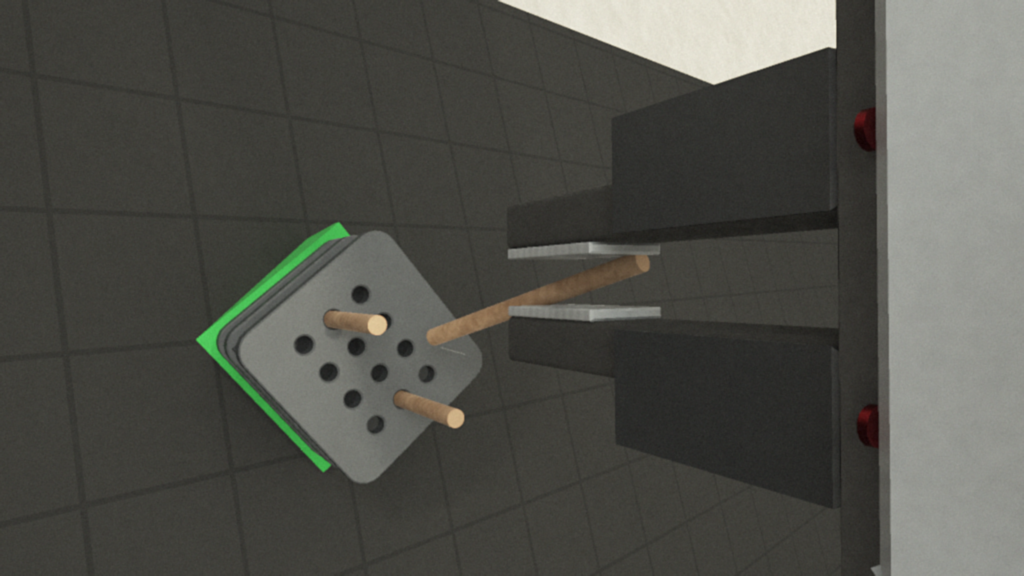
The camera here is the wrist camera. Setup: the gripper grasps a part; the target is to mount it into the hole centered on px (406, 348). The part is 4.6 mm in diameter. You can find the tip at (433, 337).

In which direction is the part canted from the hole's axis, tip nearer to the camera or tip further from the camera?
nearer
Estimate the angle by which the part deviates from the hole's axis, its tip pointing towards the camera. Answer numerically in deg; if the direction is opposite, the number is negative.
11
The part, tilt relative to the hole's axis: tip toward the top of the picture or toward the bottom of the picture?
down
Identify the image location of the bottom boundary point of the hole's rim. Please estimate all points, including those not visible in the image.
(404, 357)
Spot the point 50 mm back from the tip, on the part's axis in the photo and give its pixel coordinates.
(571, 286)
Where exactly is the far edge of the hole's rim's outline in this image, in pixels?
(413, 350)
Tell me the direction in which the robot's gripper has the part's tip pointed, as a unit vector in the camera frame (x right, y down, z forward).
[-0.68, 0.27, 0.68]
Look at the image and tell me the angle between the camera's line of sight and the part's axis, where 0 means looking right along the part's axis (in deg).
40°
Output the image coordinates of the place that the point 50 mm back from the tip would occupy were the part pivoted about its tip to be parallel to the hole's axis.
(532, 351)
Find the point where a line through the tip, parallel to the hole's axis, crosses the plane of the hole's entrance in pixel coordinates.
(408, 333)
